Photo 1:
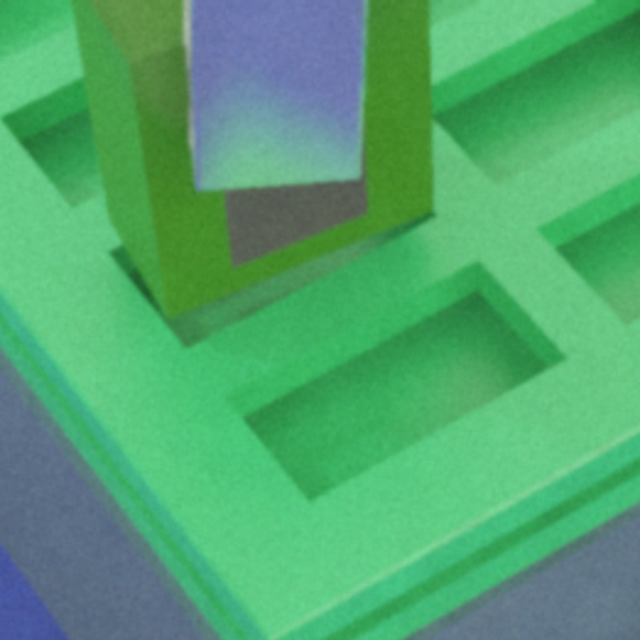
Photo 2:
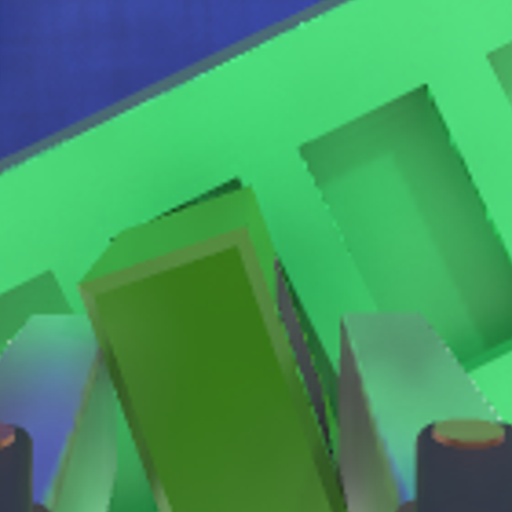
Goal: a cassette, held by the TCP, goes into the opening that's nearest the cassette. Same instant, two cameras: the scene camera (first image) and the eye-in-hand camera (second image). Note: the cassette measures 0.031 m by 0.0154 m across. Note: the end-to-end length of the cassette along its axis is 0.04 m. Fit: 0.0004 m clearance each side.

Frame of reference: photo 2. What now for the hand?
Roll the cassette 7.0 degrees counterclockwise, as seen from its tail end. Then guide it straight in.
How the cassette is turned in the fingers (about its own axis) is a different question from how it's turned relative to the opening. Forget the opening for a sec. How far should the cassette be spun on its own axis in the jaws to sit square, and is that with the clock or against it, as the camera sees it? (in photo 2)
19.5 degrees with the clock
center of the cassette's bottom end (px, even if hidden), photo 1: (271, 222)
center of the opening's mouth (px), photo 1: (273, 233)
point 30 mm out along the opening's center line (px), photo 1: (255, 32)
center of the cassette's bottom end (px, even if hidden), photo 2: (233, 336)
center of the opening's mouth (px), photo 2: (236, 332)
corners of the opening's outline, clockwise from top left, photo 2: (109, 239), (238, 176), (362, 424), (235, 486)
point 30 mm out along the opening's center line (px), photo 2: (231, 396)
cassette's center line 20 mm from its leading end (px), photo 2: (228, 375)
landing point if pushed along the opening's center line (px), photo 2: (233, 332)
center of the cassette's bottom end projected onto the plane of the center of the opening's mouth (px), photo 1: (272, 236)
